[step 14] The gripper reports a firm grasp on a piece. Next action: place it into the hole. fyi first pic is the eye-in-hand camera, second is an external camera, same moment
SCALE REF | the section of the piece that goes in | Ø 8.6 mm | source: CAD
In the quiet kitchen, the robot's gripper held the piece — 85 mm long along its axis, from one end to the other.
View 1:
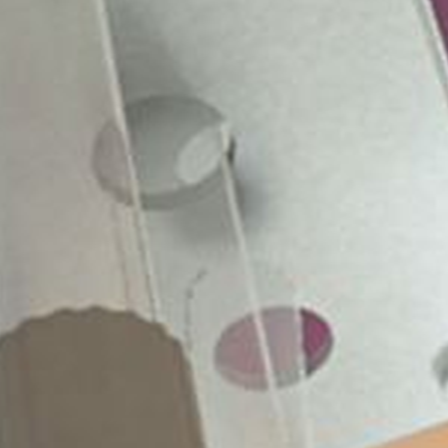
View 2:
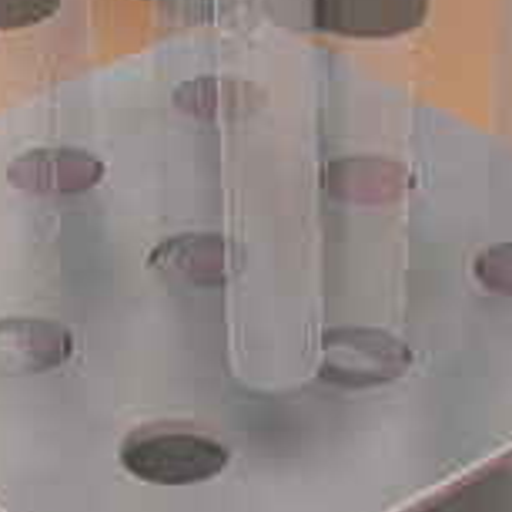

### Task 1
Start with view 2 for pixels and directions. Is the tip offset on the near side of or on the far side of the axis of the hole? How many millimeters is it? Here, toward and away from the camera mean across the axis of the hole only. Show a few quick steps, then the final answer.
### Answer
View 2: tip at (276,370), hole at (175,451)
View 1: tip at (241,294), hole at (273,349)
Let g be the gap along the axis, d the offset away from view 2's camera, and s the offset to the right in view 2
s ≈ 9.5 mm
In view 2 it looks 7.4 mm out along the axis: 0.81 g + 0.59 d - 0.01 s = 7.4
In view 1 it looks -4.4 mm out along the axis: 0.77 g - 0.32 d - 0.55 s = -4.4
Solving: g = 4.0 mm, d = 7.2 mm
=> 7.2 mm to the far side
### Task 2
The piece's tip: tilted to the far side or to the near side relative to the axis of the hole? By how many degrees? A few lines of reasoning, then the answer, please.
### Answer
If it were straight, the piece would be seen about 55° from end-on
It's seen about 62° from end-on
Its tail end leans 62 - 55 = 7° to the far side, so its tip points to the near side
=> 7° to the near side
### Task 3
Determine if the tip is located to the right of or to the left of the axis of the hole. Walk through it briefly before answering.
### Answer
Tip at (276,370), hole at (175,451)
Gap along the axis ≈ 4.0 mm
Pushed straight in, it lands at (276,406)
Its miss has a component of 101.3 px right
Scale that way ≈ 10.68 px/mm
Offset = 101.3 / 10.68 = 9.5 mm
=> Right
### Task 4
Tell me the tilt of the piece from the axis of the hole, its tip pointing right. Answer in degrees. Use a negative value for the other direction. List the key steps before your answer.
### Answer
Tip at (276,370)
30 mm back along its center line: (266,72)
If it were straight, that would be at (279,87)
The difference has a component of 12.8 px left
At about 11.32 px/mm, that's 12.8 / 11.32 = 1.1 mm
Its tail end leans asin(1.1 / 30) = 2° that way, so its tip points right
=> 2
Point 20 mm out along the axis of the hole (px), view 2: (172,268)
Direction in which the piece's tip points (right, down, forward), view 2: [0.05, 0.86, 0.50]
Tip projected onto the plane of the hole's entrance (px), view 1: (232,254)
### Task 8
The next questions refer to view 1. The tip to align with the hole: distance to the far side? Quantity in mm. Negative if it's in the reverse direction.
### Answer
11.8
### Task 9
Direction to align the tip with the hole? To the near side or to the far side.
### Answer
Far side
